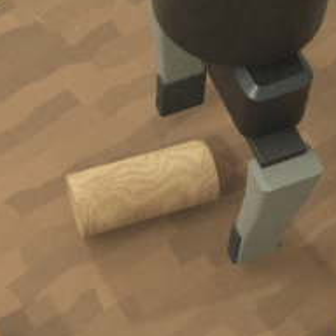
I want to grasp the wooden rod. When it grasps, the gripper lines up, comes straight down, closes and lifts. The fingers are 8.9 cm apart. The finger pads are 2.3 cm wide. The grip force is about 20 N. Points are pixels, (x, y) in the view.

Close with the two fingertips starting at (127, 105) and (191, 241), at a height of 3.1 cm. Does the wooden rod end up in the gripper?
No
